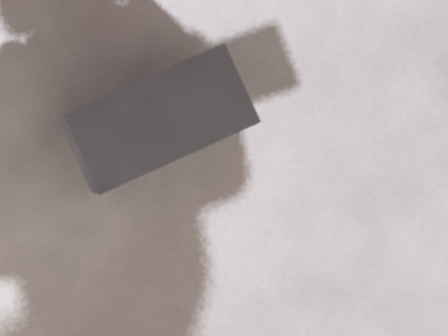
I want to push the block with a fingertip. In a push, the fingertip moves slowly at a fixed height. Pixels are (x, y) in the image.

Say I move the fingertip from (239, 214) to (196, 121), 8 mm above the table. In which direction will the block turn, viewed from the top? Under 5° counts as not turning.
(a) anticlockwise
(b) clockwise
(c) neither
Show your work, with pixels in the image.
In the image, it goes mostly up.
The center of mass is at (154, 120).
The push's line passes right of the center of mass.
Pushing up, right of the center of mass, turns it counterclockwise.
Answer: a
